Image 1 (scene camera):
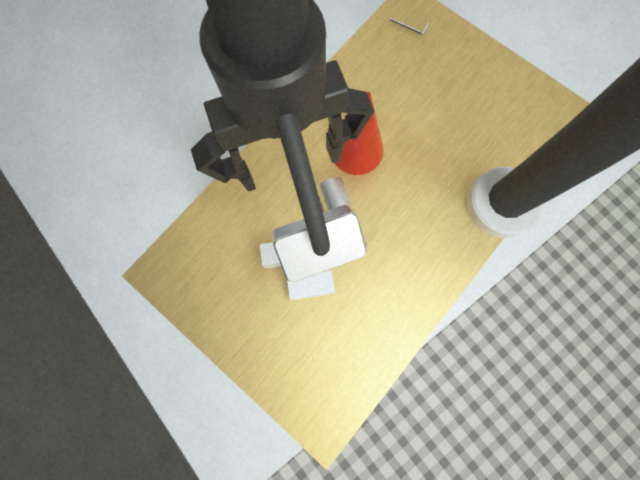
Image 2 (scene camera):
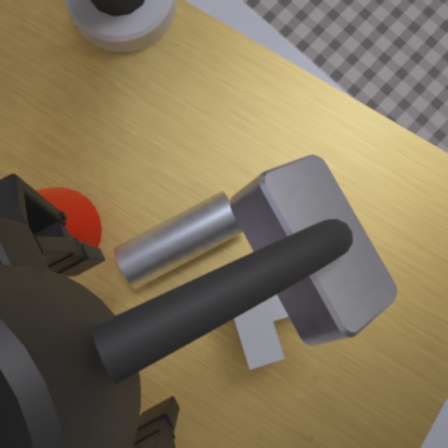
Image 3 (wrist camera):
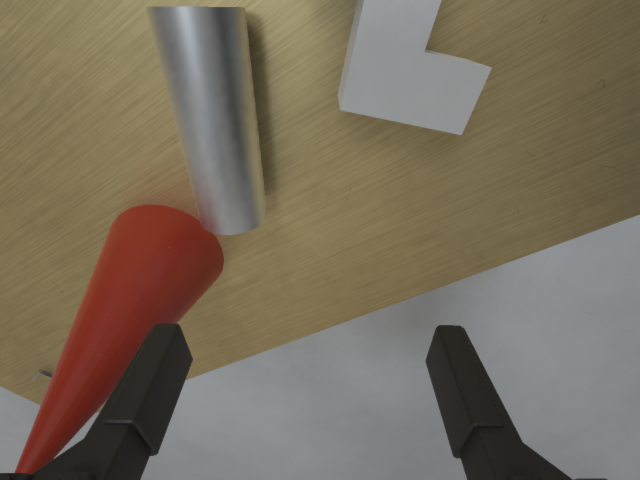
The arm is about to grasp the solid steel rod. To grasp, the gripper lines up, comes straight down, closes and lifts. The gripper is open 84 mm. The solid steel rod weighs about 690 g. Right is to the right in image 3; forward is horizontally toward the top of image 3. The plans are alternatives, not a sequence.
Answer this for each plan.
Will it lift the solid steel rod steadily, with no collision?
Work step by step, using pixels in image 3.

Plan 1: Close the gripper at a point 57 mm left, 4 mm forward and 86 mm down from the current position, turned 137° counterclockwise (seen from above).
Open fingertips: (140, 159) and (271, 249)
Their height above the table: 10 mm
Way in: clear.
The fingers overlap it by 25 mm from their tips.
They meet a corner or a slope.
That's too steep for friction to hold.
Answer: No

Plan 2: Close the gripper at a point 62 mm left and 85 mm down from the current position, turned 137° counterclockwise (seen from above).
Open fingertips: (131, 167) and (263, 255)
Their height above the table: 11 mm
Way in: clear.
The fingers overlap it by 20 mm from their tips.
They meet a corner or a slope.
That's too steep for friction to hold.
Answer: No

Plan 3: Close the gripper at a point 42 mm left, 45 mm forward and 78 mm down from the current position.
Open fingertips: (132, 139) and (313, 139)
Their height above the table: 18 mm
Way in: clear.
The fingers overlap it by 18 mm from their tips.
Width at the pads: 34 mm
Once gripped, the pads press on it about 5° from head-on.
Weight: about 690 g
Center of mass: (219, 130), 4 mm horizontally from the middle of where it's gripped
The pads can hold that.
Answer: Yes
